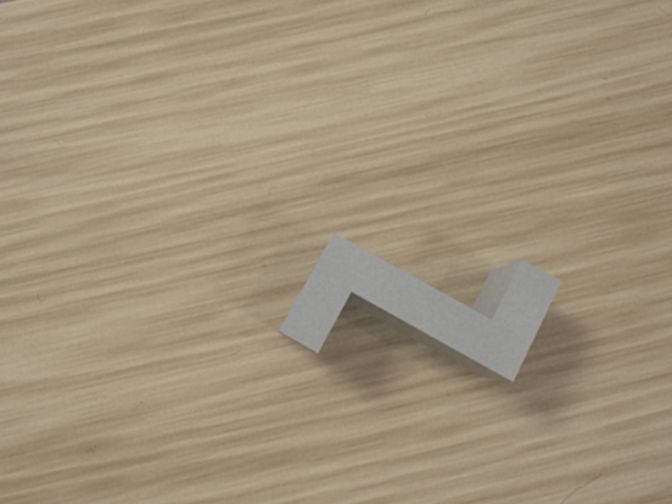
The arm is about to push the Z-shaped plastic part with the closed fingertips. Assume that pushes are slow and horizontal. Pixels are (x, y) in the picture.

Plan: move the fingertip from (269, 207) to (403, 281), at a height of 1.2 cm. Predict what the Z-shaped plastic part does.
It slides, and turns clockwise by about 10° (seen from above).
